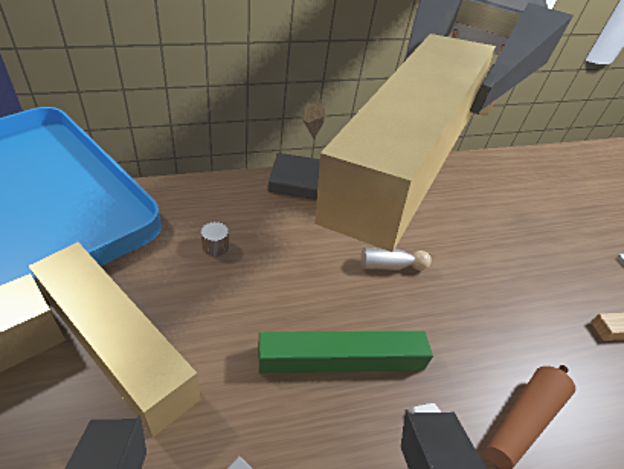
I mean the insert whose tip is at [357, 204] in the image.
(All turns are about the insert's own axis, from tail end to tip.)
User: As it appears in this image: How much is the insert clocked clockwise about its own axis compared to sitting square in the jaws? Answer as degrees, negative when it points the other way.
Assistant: -6.2
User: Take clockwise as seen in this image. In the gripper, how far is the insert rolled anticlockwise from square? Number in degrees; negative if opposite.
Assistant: 6.2
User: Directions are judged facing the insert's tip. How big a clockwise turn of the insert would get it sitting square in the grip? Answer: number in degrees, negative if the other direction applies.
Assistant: 6.2
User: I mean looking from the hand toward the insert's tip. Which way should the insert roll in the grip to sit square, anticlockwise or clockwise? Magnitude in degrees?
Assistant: anticlockwise, 6.2°
